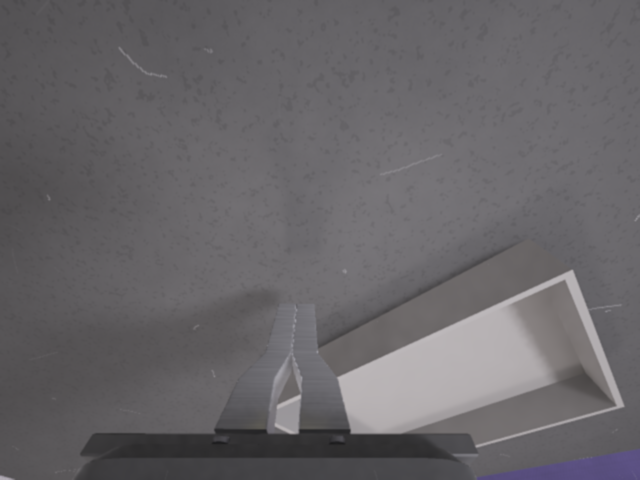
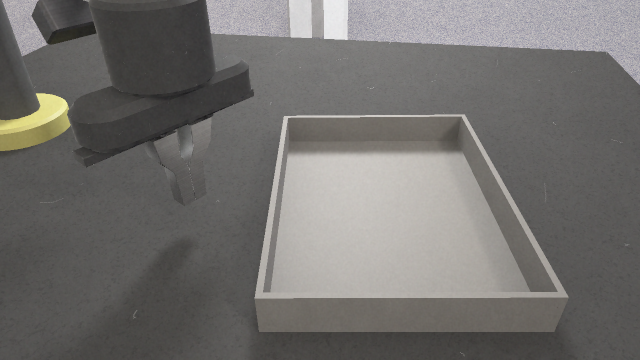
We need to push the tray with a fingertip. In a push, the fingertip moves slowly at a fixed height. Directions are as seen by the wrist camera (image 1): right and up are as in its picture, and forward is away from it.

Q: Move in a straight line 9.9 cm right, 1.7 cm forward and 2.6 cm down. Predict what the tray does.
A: It slides, and turns clockwise by about 15° (seen from above).

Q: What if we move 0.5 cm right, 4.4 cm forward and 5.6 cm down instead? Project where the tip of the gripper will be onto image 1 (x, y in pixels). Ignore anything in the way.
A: (309, 372)
